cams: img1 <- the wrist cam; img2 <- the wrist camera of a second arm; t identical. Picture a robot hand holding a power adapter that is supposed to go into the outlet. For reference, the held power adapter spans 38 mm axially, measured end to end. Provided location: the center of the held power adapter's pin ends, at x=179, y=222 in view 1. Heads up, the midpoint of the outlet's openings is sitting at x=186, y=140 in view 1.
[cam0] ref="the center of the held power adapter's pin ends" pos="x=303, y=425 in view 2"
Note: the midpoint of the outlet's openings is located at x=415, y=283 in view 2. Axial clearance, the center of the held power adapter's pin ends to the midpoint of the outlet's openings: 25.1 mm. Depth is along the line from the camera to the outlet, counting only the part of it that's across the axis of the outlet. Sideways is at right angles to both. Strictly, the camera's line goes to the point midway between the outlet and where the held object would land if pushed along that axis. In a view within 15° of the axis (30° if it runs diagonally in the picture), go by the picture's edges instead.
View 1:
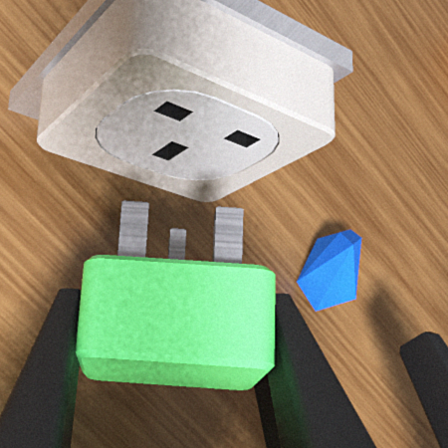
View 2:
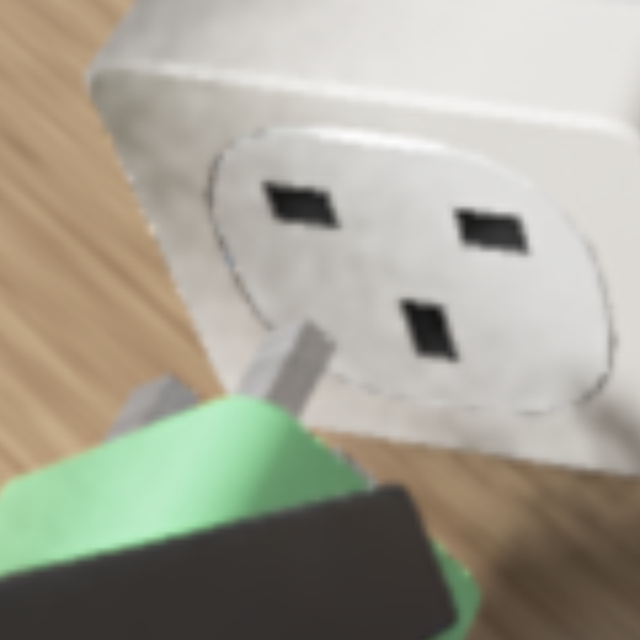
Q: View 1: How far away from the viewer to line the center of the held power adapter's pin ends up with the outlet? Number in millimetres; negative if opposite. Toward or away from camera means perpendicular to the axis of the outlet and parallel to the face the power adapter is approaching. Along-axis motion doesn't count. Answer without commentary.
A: 3.9
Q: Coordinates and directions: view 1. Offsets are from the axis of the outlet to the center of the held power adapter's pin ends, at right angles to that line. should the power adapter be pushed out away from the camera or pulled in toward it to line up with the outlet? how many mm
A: pushed out away from the camera, 3.9 mm
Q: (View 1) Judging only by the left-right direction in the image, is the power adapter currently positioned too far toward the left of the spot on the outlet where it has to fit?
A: Yes
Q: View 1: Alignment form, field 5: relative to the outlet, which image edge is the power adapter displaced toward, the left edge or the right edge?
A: Left edge
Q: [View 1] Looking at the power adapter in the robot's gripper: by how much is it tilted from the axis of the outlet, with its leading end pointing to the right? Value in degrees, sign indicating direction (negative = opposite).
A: 1
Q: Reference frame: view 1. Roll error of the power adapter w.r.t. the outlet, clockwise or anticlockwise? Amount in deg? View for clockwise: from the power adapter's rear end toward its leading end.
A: Anticlockwise, 32 degrees
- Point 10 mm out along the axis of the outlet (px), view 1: x=185, y=174
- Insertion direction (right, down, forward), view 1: [0.06, -0.96, 0.28]
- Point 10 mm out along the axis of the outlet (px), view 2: x=385, y=345
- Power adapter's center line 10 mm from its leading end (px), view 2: x=265, y=497
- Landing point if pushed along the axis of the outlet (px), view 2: x=384, y=262
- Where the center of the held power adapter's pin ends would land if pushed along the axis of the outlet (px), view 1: x=183, y=132
